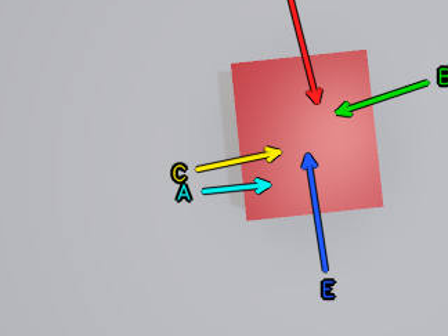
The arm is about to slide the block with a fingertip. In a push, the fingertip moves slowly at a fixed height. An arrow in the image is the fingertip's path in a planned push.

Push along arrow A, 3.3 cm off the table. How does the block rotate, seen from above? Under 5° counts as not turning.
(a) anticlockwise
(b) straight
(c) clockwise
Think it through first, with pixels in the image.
The push goes from (203, 191) to (268, 184).
In the image, it goes mostly right.
The center of mass is at (306, 141). Projected to the push's height, it's at (306, 136).
The push's line passes below the center of mass.
Pushing right, below the center of mass, turns it counterclockwise.
Answer: a
